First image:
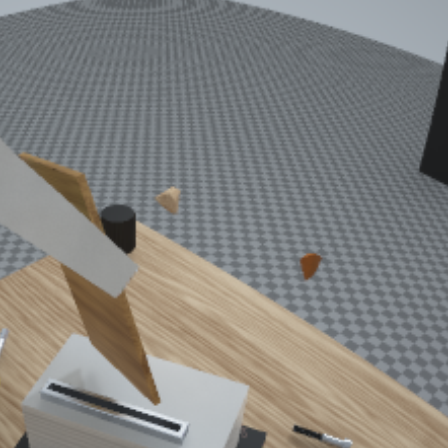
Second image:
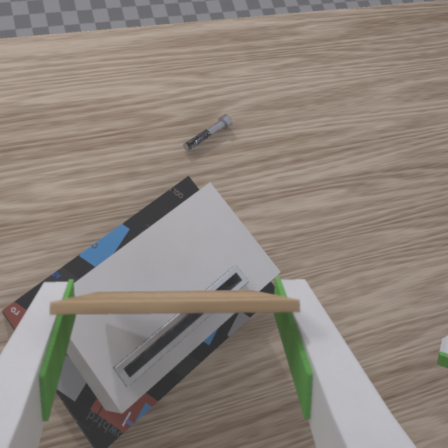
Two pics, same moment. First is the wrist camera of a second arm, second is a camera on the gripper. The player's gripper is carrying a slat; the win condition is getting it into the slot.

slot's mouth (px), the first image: (112, 406)
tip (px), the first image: (123, 371)
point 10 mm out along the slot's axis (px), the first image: (111, 390)
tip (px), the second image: (174, 294)
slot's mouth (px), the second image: (185, 322)
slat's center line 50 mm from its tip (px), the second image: (174, 299)
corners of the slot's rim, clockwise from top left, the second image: (123, 368), (236, 272), (242, 280), (129, 377)
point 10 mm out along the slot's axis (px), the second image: (192, 319)
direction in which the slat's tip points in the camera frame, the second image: [0.01, 0.24, 0.97]
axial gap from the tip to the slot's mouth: 10 mm
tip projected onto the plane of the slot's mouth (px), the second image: (168, 298)
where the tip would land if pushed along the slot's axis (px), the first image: (123, 387)
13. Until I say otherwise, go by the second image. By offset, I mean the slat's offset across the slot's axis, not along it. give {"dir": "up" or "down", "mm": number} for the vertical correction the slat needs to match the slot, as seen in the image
{"dir": "down", "mm": 11}
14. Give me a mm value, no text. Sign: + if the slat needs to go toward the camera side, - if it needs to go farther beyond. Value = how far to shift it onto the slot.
-3
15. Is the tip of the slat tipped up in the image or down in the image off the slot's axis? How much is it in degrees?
up, 3°
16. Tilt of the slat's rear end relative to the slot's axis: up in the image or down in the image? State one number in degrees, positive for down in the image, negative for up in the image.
3
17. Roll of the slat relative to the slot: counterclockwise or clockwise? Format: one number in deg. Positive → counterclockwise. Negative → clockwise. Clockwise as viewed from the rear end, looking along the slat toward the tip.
-37
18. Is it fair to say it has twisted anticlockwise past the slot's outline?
No
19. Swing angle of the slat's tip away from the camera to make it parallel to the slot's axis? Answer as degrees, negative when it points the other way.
-17
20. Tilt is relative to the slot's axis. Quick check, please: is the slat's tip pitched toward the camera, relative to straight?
No
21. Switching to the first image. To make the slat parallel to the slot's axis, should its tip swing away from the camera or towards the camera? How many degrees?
away, 9°
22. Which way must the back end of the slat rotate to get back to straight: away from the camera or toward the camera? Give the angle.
Toward the camera, 9°
